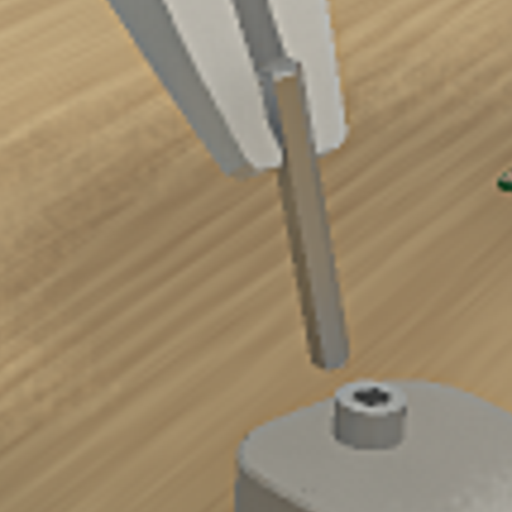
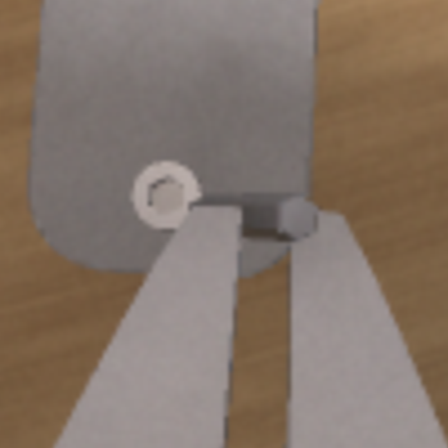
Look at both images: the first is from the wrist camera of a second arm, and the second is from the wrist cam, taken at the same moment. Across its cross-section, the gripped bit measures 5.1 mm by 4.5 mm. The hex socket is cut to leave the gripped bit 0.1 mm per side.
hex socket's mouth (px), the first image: (371, 397)
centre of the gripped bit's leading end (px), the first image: (331, 360)
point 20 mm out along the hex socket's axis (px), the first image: (384, 252)
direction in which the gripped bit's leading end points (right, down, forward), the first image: [0.17, 0.76, 0.62]
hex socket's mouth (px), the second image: (166, 195)
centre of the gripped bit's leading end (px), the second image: (203, 214)
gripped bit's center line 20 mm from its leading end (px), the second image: (242, 215)
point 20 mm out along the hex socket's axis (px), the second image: (154, 186)
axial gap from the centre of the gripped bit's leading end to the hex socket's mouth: 6 mm
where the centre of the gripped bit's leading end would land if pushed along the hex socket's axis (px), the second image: (205, 216)
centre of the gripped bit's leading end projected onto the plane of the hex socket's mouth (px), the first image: (328, 401)
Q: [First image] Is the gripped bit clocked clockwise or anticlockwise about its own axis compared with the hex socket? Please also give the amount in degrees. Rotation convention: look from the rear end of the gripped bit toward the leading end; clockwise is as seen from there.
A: Unclear from this view: probably between 15° clockwise and 13° anticlockwise. A closer look or another angle would help.
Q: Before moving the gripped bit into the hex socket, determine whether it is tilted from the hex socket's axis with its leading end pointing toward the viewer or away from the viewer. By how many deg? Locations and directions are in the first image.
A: 11° away
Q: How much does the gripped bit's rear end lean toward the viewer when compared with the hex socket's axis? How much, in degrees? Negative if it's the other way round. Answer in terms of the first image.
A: 11
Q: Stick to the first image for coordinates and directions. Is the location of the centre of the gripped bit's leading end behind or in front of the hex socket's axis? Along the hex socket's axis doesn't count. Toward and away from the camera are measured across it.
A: in front
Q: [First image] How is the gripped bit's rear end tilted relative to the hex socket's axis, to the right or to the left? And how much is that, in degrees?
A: 12° left
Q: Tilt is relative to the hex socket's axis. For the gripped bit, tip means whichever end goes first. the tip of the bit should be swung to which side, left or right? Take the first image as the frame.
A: left
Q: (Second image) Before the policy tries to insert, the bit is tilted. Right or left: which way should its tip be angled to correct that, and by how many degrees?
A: Right, 16 degrees
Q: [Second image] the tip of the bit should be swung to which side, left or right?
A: right
